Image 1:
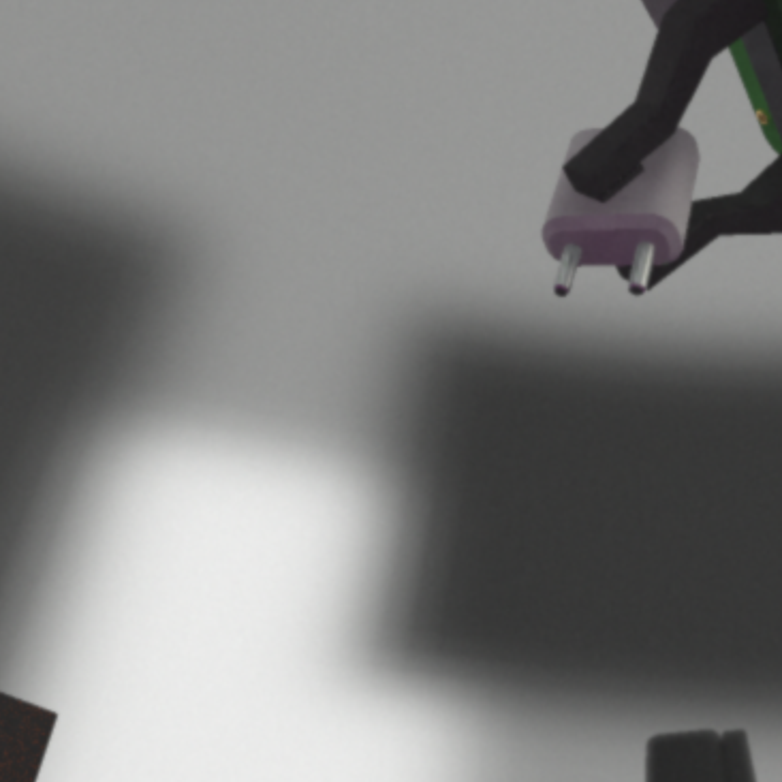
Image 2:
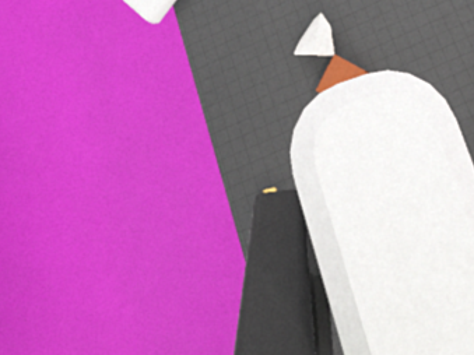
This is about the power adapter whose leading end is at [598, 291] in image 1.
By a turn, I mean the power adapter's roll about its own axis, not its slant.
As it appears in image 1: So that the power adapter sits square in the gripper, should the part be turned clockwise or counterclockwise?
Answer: counterclockwise

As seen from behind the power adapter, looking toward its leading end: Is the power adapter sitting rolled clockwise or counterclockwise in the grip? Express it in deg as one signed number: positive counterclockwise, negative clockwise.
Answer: 13

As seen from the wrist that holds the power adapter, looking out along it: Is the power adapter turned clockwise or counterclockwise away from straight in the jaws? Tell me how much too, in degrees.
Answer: counterclockwise, 13°
